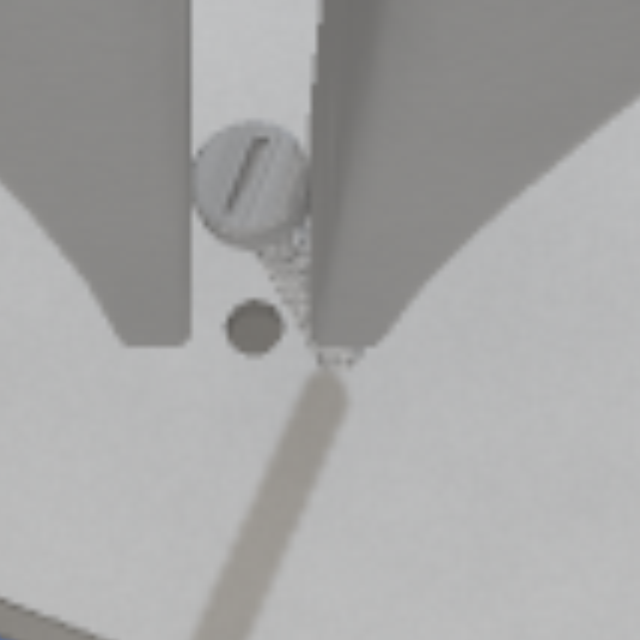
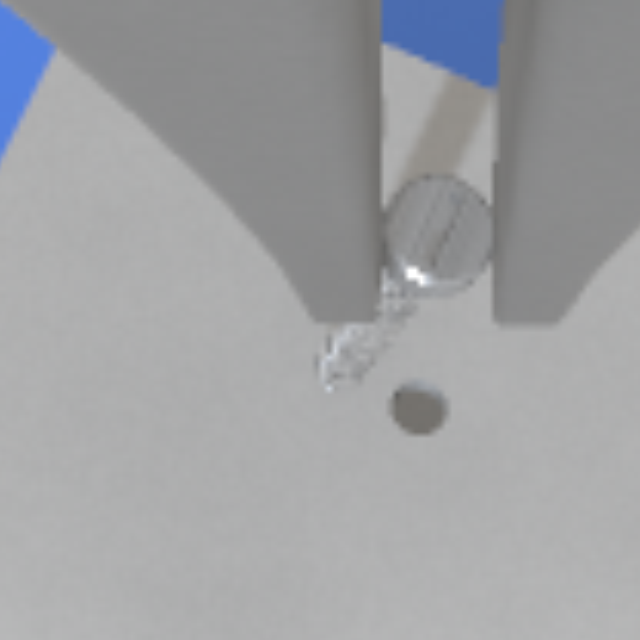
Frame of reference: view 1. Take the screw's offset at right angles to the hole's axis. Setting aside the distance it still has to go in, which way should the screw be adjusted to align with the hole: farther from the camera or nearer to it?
Farther
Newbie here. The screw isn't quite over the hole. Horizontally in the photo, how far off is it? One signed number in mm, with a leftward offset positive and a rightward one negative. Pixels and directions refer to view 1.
-6.3 mm
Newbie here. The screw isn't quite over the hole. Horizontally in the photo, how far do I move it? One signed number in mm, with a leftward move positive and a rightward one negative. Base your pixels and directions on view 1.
+6.3 mm
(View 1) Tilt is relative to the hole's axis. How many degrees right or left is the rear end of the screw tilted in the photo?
9° left.
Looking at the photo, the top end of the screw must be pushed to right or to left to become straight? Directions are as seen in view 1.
right
